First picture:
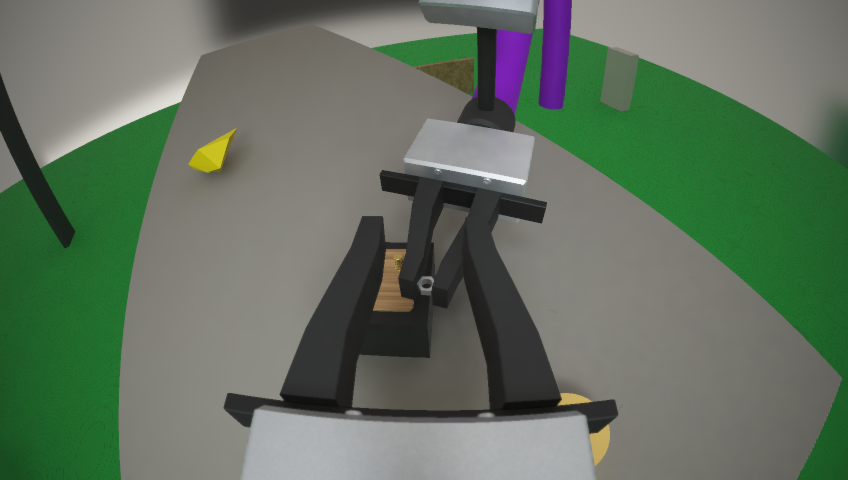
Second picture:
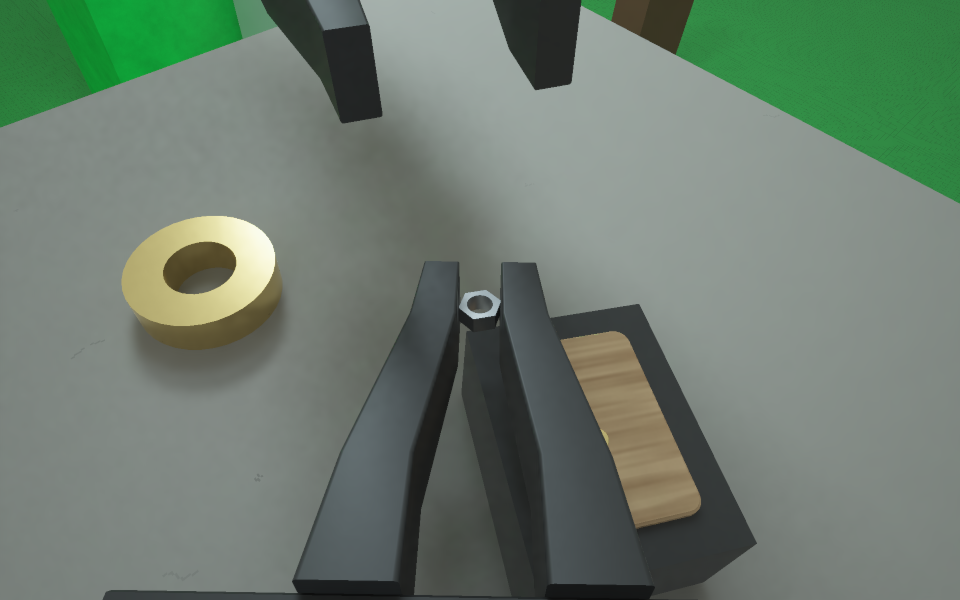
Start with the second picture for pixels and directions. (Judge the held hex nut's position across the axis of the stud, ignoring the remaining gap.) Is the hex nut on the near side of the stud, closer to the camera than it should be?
No
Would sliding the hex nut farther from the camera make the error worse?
Yes
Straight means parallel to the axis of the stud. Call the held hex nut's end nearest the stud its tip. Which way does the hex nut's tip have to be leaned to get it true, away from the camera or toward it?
Away
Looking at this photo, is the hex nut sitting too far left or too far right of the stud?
It's sitting too far left.
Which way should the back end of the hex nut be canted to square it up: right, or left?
It should be canted right.
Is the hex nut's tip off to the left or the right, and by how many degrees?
The right, 5°
